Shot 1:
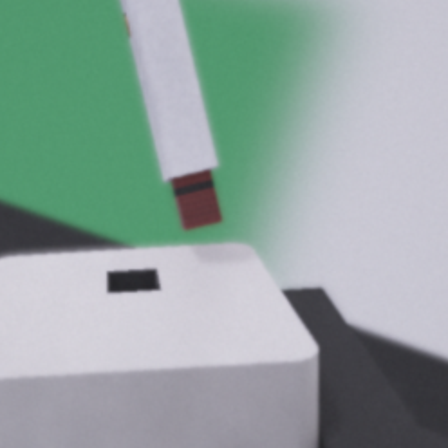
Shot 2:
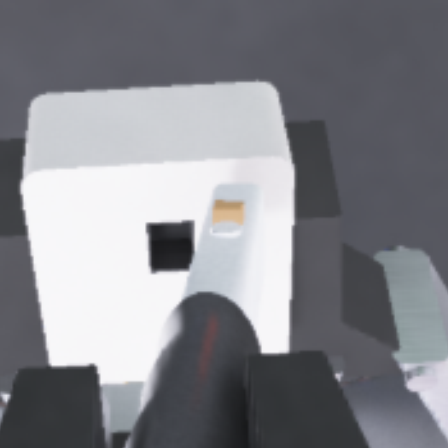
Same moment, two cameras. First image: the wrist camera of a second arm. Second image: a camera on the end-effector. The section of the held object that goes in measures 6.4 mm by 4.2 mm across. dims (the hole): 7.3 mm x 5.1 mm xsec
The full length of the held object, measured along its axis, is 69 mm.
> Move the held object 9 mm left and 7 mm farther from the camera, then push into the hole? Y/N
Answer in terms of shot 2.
No. Tilt the held object's back end 9 degrees right and 15 degrees farther from the camera, pivoting on its tip. Then make that move, and push it straight in.
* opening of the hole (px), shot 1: [132, 280]
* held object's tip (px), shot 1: [202, 226]
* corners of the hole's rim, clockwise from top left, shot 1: [108, 271], [154, 268], [159, 290], [108, 293]
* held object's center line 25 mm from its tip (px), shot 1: [150, 10]
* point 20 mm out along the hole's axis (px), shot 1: [121, 88]
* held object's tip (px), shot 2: [243, 213]
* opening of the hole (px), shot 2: [171, 247]
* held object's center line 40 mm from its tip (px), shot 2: [199, 416]
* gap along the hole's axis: 4 mm
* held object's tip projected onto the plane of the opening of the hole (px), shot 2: [240, 194]
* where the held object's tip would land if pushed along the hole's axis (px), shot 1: [203, 256]
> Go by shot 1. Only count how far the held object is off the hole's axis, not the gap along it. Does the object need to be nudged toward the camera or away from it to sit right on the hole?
Toward it
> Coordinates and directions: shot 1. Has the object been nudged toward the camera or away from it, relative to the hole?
Away from it
